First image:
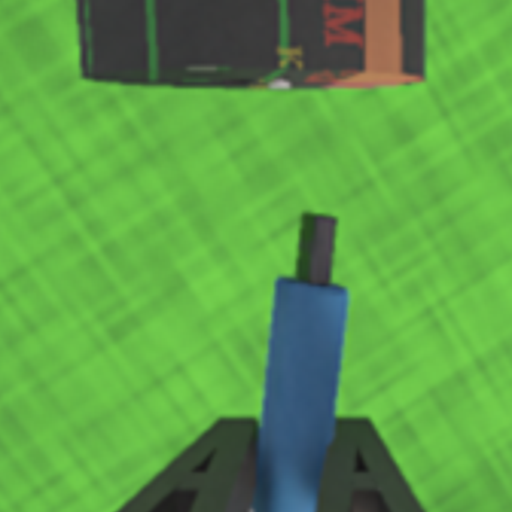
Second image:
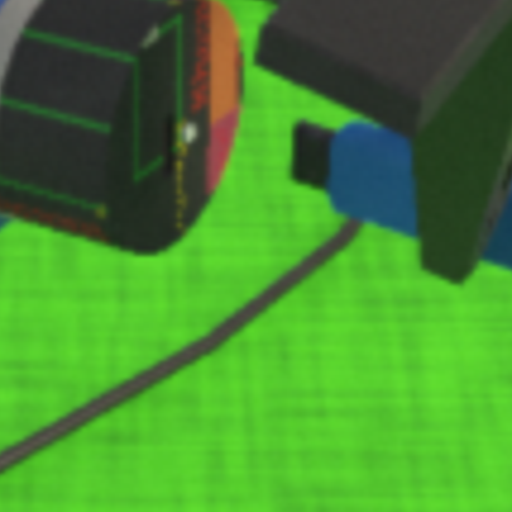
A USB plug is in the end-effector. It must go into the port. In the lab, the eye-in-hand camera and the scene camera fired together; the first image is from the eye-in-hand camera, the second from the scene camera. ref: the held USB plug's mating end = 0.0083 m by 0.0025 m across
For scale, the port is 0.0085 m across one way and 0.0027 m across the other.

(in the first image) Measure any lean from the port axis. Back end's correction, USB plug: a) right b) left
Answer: a
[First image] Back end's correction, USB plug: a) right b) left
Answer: a
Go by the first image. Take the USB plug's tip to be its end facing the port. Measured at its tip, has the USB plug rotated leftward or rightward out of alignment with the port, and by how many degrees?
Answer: Rightward, 8°
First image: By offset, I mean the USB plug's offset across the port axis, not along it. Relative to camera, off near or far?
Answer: Far
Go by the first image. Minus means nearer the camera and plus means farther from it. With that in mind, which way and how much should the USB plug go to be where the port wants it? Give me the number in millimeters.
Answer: -1 mm
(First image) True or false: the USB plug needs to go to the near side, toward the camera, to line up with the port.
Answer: True
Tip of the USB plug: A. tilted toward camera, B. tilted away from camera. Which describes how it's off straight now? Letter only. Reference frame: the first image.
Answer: B
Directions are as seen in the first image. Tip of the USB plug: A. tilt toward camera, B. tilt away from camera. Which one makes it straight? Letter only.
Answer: A
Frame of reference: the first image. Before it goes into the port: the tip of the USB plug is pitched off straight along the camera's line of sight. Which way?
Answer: Away from the lens
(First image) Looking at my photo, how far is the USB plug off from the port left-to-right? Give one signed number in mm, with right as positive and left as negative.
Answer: +8 mm
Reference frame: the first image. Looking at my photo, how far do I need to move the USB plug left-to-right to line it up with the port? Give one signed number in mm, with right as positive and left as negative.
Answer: -8 mm
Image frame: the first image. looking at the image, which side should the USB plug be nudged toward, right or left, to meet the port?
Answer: left
